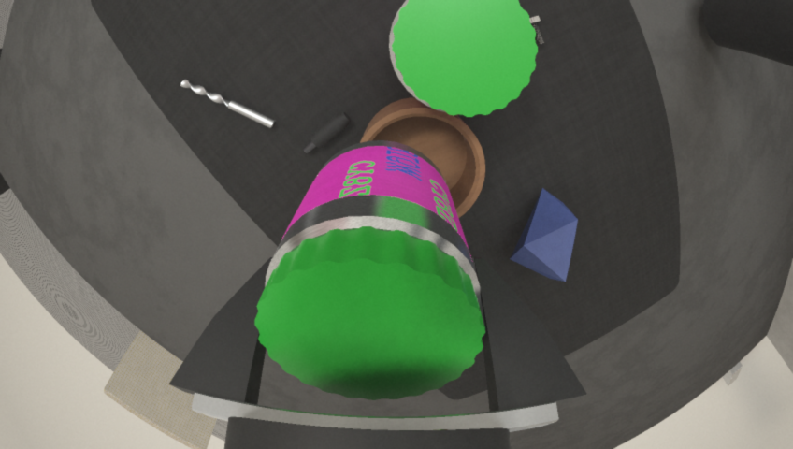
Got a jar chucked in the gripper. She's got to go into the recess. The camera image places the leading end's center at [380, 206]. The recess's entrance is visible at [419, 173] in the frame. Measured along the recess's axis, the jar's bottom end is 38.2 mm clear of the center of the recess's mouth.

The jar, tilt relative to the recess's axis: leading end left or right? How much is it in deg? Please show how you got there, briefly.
Leading end at [380, 206]
50 mm back along its center line: [373, 279]
If it were straight, that would be at [371, 277]
The difference has a component of 1.7 px right
At about 3.05 px/mm, that's 1.7 / 3.05 = 0.6 mm
Its back end leans asin(0.6 / 50) = 1° that way, so its leading end points left
Answer: Left, 1°

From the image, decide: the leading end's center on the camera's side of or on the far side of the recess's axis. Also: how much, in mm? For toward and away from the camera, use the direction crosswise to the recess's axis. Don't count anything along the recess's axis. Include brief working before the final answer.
Leading end at [380, 206], recess at [419, 173]
Gap along the axis ≈ 38.2 mm
Pushed straight in, it lands at [384, 176]
Its miss has a component of 1.9 px away from the camera
Scale that way ≈ 1.63 px/mm
Offset = 1.9 / 1.63 = 1.2 mm
Answer: Far side, 1.2 mm

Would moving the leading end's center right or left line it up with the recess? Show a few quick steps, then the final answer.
Leading end at [380, 206], recess at [419, 173]
Gap along the axis ≈ 38.2 mm
Pushed straight in, it lands at [384, 176]
Its miss has a component of 35.8 px left
Scale that way ≈ 1.76 px/mm
Offset = 35.8 / 1.76 = 20.3 mm
Answer: Right

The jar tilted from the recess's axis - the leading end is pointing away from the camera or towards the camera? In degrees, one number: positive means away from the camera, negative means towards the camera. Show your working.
If it were straight, the jar would be seen about 27° from end-on
It's seen about 29° from end-on
Its back end leans 29 - 27 = 2° away from the camera, so its leading end points towards the camera
Answer: -2
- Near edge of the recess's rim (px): [420, 117]
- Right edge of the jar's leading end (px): [445, 205]
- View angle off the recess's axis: 21°
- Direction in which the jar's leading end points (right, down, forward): [0.00, -0.52, 0.85]
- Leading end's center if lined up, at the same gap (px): [424, 203]
